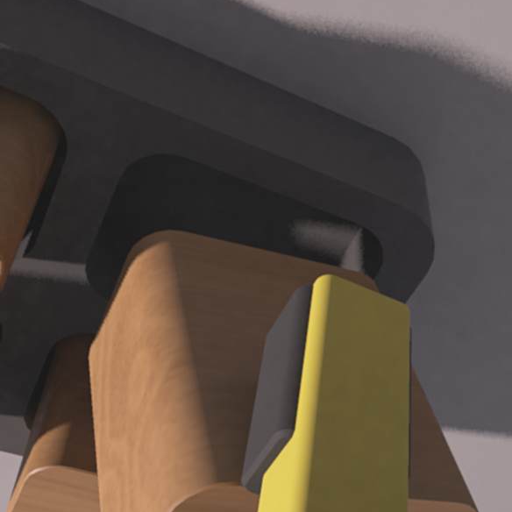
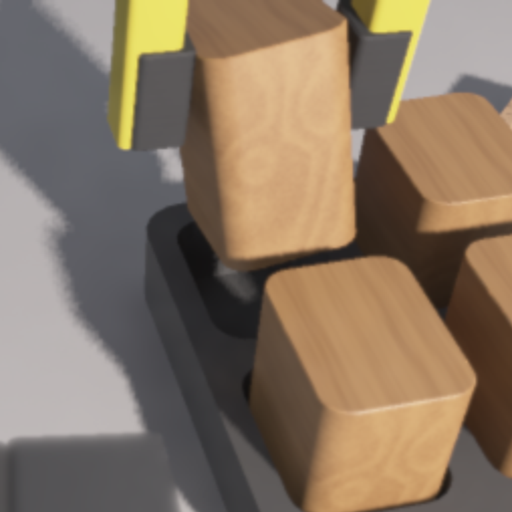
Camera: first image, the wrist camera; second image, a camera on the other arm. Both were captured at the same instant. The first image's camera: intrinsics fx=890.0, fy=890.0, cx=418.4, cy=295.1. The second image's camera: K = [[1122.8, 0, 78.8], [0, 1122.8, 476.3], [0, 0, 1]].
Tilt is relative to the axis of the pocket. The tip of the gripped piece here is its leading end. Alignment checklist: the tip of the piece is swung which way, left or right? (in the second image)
right
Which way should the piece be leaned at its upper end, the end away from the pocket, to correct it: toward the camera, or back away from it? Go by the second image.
Toward the camera
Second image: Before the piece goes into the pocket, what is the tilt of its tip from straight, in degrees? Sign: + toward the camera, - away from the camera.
+8°
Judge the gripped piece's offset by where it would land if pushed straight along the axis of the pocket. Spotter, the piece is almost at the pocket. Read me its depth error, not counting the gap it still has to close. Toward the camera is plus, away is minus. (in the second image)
-1 mm
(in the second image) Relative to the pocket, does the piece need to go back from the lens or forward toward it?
Forward toward the lens, 1 mm.
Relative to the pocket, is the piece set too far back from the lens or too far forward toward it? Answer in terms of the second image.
Too far back from the lens, 1 mm.
